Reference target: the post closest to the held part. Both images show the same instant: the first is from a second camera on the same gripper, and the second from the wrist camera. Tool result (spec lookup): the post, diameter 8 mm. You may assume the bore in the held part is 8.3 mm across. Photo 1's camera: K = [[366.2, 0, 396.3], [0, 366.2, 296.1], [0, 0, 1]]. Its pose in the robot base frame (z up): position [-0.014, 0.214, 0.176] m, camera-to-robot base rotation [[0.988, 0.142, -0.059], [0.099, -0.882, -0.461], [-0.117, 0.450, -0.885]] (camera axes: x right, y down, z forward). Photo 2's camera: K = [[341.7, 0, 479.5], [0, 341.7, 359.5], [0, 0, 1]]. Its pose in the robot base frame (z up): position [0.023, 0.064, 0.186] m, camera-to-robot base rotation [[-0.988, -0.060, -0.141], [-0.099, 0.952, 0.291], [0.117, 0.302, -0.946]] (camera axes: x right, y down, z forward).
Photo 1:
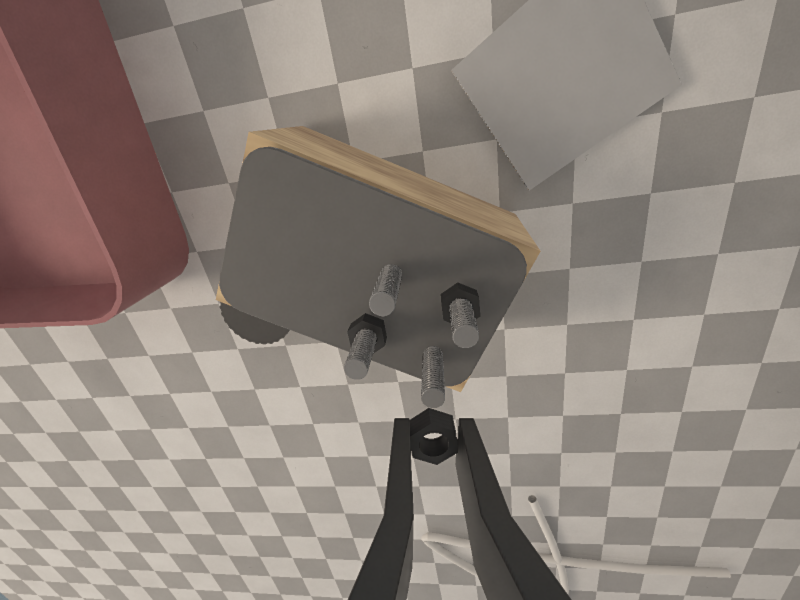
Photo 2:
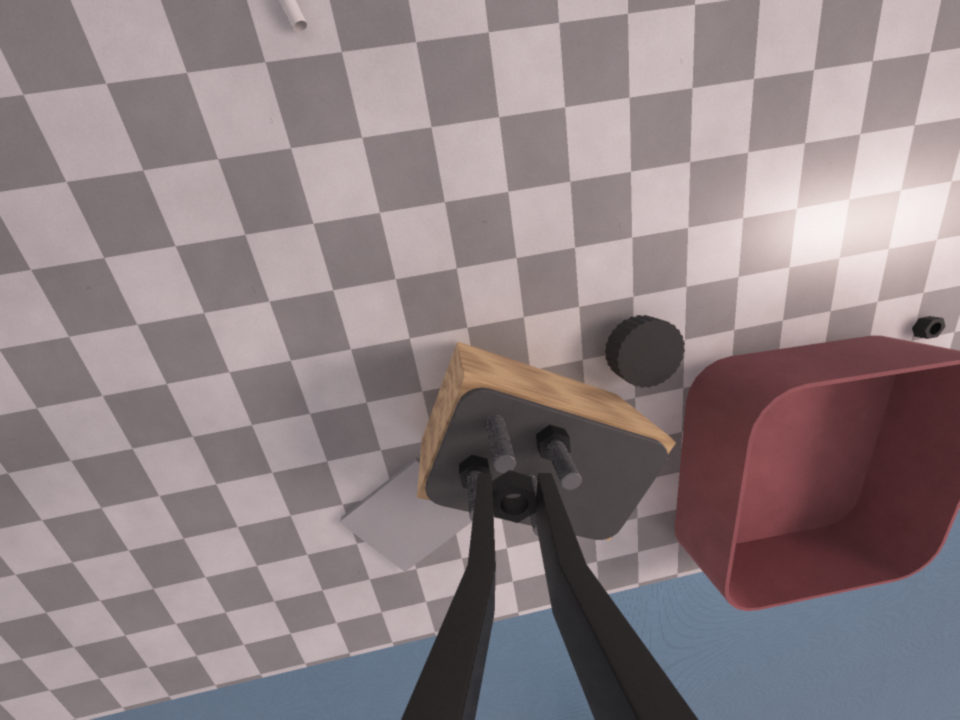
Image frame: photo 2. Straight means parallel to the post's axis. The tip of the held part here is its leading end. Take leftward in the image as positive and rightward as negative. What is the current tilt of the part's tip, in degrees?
-5°
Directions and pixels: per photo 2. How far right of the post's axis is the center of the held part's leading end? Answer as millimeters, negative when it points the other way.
0.5
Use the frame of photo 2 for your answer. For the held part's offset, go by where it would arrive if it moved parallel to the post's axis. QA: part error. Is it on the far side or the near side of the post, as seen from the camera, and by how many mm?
Near side, 0.6 mm
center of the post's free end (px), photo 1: (433, 398)
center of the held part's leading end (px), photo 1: (431, 427)
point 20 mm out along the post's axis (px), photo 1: (433, 446)
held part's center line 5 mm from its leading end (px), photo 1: (433, 440)
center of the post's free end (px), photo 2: (505, 464)
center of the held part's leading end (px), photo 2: (512, 488)
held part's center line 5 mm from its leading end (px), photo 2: (513, 500)
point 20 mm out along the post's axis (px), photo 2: (515, 509)
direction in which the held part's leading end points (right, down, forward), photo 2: [0.00, -0.38, 0.93]
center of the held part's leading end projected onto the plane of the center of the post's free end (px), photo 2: (506, 462)
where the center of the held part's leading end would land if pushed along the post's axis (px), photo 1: (431, 400)
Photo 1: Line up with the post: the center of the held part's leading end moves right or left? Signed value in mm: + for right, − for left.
0.4
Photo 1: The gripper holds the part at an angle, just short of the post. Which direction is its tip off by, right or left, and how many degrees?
Left, 5 degrees
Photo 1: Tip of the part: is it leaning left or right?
Left.
